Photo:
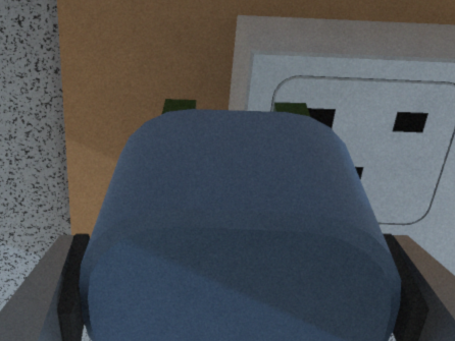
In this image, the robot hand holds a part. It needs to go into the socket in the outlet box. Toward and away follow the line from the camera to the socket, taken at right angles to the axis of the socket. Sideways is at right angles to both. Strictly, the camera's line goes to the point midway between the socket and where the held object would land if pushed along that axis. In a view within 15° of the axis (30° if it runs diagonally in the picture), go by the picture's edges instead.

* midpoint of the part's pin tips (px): (232, 150)
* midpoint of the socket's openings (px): (355, 156)
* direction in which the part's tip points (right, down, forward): [0.08, -0.51, 0.86]
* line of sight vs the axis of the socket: 32 degrees
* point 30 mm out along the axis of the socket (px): (396, 224)
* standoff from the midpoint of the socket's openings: 15.6 mm
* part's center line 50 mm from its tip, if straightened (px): (263, 314)
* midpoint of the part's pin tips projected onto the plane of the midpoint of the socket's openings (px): (226, 121)
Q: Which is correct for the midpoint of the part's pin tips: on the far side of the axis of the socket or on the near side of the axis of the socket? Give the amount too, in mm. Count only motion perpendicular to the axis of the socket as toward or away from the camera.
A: near side, 22.3 mm
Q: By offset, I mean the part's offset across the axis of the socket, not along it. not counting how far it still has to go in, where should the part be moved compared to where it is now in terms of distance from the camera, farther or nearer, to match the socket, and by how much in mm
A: farther, 22.3 mm
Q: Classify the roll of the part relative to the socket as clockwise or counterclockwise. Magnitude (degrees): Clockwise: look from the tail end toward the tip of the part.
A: counterclockwise, 2 degrees
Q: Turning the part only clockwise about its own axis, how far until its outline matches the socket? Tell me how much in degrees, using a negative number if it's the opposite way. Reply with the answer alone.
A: 2
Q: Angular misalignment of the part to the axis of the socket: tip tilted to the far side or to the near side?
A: far side
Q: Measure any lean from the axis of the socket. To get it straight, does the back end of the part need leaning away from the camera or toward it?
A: Away from the camera
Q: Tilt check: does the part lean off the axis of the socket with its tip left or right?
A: right
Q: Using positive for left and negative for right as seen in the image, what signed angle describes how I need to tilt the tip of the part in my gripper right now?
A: 4°
